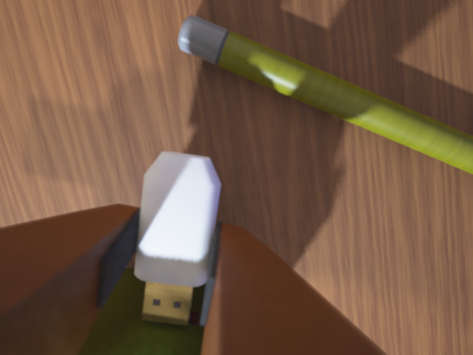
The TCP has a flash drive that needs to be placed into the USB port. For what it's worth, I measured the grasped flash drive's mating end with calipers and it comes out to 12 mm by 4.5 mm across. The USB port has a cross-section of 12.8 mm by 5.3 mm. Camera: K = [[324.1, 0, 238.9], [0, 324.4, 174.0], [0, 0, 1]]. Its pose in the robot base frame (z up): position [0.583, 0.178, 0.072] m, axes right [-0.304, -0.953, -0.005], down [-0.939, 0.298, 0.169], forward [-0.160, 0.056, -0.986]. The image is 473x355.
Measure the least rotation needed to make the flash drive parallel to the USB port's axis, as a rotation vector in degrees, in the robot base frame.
[0, 0, -3]
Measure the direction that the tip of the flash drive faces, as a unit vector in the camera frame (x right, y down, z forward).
[-0.15, 0.97, 0.17]
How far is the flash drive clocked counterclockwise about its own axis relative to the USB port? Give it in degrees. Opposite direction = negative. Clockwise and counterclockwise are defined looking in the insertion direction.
2
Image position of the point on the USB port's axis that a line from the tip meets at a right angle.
(175, 313)
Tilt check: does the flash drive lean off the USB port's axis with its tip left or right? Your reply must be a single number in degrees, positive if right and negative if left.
3
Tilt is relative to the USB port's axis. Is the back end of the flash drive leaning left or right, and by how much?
Left, 3°
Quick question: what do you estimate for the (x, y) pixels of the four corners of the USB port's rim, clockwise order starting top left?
(155, 305), (199, 313), (196, 325), (149, 316)
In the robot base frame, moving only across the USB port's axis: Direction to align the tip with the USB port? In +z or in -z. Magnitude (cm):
-z, 0.3 cm
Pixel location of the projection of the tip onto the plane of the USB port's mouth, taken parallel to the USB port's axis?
(165, 319)
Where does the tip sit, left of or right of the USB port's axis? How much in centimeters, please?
Left, 0.2 cm
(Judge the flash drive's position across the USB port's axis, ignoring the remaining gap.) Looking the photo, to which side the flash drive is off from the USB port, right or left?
Left
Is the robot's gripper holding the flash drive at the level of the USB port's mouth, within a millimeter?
Yes
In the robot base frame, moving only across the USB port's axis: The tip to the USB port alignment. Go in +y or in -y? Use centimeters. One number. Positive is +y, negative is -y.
-0.2
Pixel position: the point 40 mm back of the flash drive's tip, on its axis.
(184, 171)
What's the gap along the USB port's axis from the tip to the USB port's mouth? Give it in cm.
0.0 cm
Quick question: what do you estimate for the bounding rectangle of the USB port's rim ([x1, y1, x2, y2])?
[149, 305, 199, 325]
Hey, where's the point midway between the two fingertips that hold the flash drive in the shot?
(178, 232)
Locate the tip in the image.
(166, 318)
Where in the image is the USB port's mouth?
(175, 314)
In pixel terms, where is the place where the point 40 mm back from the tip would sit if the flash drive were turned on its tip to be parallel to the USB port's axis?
(193, 173)
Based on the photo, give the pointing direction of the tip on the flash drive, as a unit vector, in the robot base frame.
[-0.90, 0.44, 0.00]
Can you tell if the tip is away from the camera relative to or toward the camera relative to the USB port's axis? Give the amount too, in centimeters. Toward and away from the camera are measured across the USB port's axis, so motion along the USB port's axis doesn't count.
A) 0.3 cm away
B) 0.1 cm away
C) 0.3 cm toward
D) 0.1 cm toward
C
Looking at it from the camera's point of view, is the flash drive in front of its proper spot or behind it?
front
